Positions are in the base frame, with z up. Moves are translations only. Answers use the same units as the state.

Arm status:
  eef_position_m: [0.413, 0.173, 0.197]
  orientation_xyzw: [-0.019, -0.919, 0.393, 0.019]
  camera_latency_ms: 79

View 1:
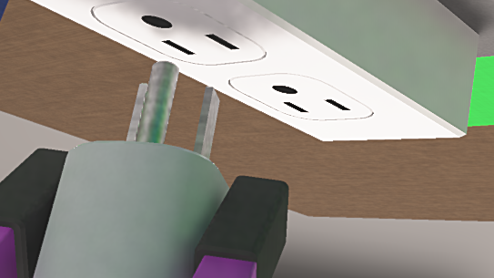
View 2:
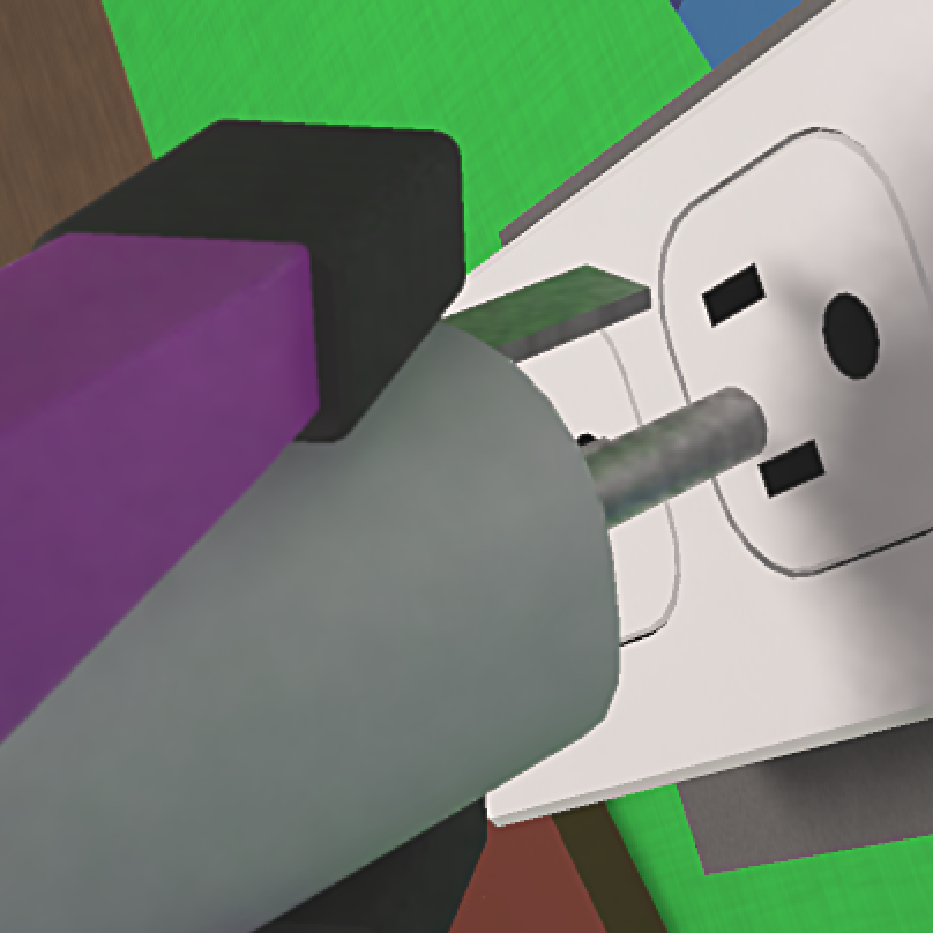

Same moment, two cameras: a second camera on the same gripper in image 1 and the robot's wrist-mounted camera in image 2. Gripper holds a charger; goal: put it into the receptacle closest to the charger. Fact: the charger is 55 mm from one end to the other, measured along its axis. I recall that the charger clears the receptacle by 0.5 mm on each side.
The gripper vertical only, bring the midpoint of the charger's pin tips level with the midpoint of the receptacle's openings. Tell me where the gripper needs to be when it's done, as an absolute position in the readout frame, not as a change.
[0.413, 0.173, 0.188]
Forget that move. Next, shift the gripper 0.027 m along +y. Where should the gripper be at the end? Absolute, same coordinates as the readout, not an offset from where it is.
[0.413, 0.200, 0.197]
